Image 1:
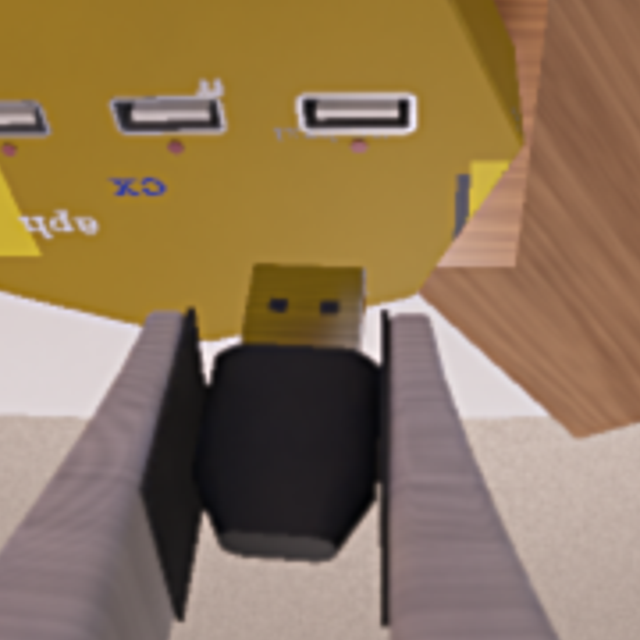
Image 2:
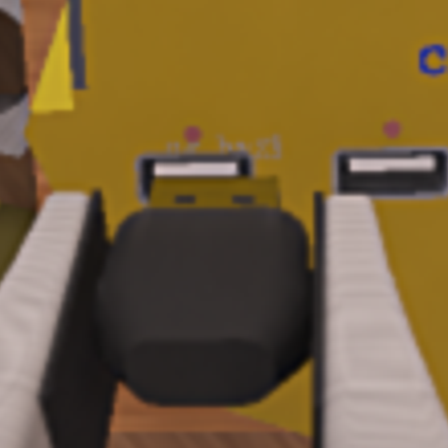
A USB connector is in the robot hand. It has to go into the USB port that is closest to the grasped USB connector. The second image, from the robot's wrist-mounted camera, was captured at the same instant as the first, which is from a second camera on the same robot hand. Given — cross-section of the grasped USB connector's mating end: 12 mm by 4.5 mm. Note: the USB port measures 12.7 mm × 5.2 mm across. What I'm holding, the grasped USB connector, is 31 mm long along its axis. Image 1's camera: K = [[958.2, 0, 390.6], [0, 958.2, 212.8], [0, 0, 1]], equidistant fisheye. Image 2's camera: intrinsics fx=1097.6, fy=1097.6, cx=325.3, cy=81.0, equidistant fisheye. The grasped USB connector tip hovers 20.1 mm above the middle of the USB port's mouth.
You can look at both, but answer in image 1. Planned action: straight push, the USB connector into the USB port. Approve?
No. Swing the USB connector's back end 2 degrees right and 5 degrees away from the camera, pivoting on its tip. Move the USB connector 3.7 mm right and 5.0 mm towards the camera. Then slide it straight in.
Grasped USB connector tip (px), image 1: (311, 277)
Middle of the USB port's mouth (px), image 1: (356, 113)
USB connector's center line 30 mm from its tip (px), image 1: (278, 535)
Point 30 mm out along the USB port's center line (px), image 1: (343, 334)
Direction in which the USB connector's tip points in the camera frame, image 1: [0.05, -0.72, 0.69]
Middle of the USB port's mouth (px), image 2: (195, 178)
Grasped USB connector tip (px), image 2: (217, 197)
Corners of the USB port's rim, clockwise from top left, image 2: (139, 158), (249, 156), (251, 198), (142, 201)
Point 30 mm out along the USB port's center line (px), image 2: (164, 281)
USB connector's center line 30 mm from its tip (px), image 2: (200, 363)
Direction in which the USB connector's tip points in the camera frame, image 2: [-0.05, -0.30, 0.95]
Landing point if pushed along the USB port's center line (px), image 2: (230, 140)
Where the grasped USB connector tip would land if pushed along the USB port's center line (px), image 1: (323, 140)
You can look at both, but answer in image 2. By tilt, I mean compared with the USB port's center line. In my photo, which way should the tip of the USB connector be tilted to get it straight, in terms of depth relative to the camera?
Away from the camera
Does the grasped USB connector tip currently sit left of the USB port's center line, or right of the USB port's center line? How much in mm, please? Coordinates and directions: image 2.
Right, 2.7 mm
